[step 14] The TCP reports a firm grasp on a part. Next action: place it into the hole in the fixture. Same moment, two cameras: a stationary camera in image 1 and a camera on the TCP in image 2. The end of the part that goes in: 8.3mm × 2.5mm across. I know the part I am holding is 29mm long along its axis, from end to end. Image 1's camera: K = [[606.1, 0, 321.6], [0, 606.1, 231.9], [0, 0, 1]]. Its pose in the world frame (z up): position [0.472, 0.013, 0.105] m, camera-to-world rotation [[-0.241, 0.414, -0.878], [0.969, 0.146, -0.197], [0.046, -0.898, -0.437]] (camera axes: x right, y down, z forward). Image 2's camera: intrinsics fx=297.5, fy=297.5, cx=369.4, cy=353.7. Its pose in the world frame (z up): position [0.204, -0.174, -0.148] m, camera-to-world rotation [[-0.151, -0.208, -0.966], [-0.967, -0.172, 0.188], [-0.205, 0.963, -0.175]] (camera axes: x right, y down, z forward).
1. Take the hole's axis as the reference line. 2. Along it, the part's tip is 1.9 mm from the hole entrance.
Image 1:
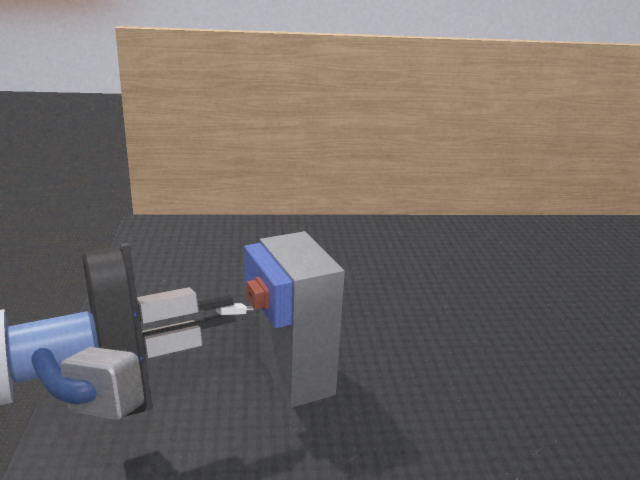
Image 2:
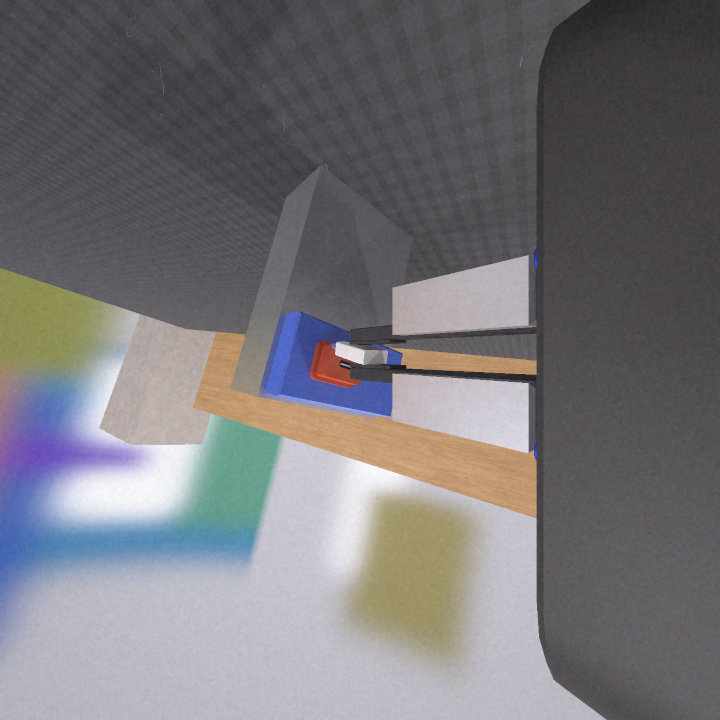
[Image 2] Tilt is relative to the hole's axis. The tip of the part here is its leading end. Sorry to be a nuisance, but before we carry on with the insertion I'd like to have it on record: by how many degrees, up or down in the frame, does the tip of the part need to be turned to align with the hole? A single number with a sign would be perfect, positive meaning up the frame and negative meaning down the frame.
-11°

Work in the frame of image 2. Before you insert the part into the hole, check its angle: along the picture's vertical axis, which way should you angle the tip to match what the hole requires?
Down

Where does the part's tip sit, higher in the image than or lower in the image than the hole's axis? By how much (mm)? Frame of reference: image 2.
9 mm higher

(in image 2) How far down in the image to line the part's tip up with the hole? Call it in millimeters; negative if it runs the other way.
9

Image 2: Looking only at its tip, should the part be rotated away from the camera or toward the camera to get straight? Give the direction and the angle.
Toward the camera, 4°

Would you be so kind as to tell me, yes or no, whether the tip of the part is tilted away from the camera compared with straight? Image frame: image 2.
Yes

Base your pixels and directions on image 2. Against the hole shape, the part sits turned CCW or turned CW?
CCW

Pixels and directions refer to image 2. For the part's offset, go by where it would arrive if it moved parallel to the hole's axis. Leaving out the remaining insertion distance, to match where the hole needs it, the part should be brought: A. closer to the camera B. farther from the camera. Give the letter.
B
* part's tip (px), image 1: (252, 308)
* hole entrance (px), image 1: (250, 295)
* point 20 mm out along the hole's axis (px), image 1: (227, 300)
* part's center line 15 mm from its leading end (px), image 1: (234, 309)
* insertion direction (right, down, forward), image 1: [0.90, -0.15, 0.41]
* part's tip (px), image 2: (338, 345)
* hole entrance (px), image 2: (346, 365)
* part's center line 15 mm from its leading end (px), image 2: (356, 351)
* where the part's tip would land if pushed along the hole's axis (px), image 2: (336, 345)
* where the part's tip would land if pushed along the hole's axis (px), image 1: (254, 307)

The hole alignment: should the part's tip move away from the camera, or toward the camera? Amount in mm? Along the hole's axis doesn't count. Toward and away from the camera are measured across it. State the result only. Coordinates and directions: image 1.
3 mm away
